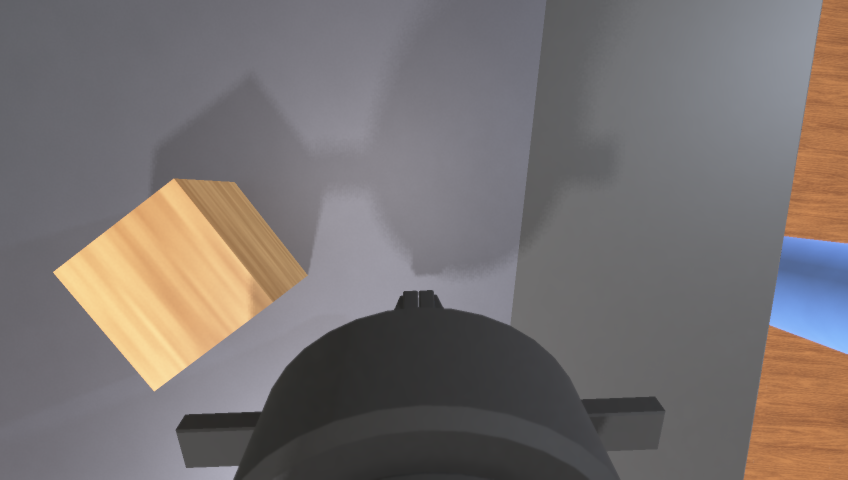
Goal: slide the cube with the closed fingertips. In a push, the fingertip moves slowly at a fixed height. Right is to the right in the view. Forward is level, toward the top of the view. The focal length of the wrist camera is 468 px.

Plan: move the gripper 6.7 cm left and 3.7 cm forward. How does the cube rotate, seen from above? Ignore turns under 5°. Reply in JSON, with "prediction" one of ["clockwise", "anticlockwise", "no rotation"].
{"prediction": "anticlockwise"}

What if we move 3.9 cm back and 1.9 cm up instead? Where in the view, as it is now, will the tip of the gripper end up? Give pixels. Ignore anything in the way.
(419, 437)

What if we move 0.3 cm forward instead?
(418, 297)
